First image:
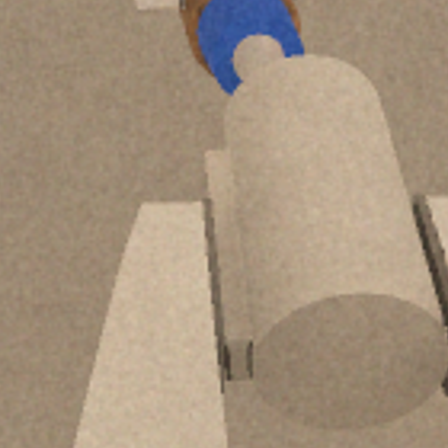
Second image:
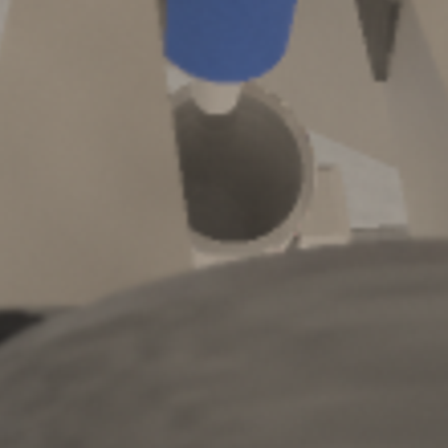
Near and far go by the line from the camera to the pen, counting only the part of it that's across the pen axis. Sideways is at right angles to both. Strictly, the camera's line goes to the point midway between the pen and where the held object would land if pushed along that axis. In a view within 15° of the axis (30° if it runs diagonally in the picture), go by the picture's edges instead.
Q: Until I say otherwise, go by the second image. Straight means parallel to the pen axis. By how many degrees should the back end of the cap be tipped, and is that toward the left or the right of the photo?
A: 6°, toward the right.
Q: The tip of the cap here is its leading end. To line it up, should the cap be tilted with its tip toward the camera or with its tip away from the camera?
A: Tilt it 18° with its tip away from the camera.
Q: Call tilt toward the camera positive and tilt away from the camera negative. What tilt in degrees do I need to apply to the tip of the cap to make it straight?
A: -18°
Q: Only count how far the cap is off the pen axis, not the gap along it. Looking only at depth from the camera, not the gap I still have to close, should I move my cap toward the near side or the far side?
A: Toward the near side.
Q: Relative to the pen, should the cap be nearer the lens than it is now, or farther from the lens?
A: Nearer
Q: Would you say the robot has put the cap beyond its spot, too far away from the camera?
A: Yes
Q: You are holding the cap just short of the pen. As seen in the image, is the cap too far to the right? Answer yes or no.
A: Yes
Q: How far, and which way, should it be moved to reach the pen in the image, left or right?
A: 1.7 mm left
